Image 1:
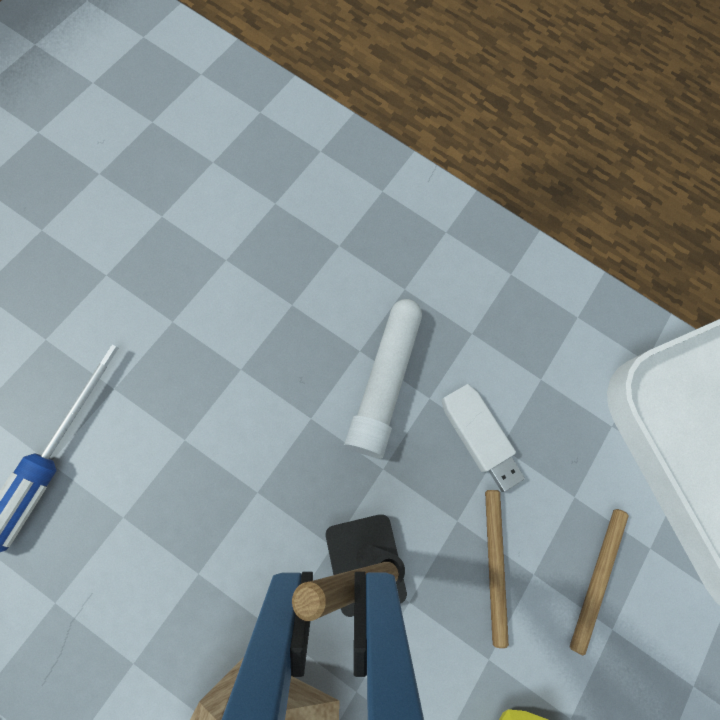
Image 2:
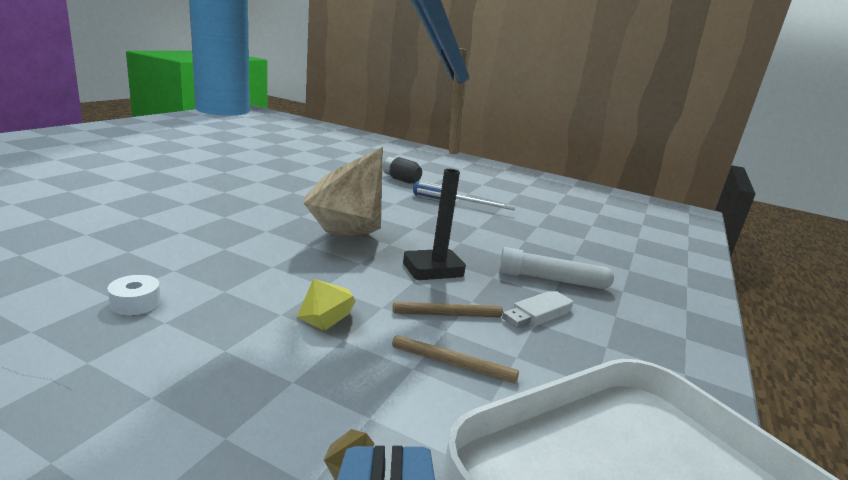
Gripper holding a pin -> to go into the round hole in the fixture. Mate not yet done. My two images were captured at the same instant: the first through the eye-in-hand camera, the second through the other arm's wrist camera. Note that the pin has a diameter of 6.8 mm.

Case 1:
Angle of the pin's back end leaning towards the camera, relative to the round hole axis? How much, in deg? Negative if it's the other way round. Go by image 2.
-21
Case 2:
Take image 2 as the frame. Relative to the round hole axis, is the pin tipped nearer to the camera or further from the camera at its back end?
Further
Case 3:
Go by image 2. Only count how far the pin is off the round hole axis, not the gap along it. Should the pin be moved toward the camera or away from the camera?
toward the camera
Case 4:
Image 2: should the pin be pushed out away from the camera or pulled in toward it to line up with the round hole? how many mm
pulled in toward the camera, 2 mm
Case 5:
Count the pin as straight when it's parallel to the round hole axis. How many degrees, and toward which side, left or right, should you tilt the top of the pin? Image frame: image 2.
4 degrees, right
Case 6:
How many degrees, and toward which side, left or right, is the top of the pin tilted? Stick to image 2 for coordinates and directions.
4 degrees, left
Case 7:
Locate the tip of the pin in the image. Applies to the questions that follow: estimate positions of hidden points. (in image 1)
[387, 573]
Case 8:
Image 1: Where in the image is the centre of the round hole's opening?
[389, 570]
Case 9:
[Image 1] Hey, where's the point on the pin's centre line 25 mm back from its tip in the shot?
[365, 581]
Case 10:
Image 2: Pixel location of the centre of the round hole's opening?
[452, 170]
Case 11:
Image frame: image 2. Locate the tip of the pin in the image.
[453, 153]
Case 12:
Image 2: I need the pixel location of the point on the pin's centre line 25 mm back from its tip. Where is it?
[456, 114]
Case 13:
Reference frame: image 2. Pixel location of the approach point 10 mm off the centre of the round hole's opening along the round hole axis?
[454, 155]
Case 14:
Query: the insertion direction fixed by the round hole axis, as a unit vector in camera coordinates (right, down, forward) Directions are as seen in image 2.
[-0.11, 0.91, 0.39]
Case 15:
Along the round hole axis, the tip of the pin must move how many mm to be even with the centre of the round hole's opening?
11 mm
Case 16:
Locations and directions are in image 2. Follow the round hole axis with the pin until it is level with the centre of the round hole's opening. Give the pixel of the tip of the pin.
[451, 170]
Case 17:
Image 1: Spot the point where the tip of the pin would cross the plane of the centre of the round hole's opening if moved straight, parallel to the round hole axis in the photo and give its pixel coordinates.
[383, 570]
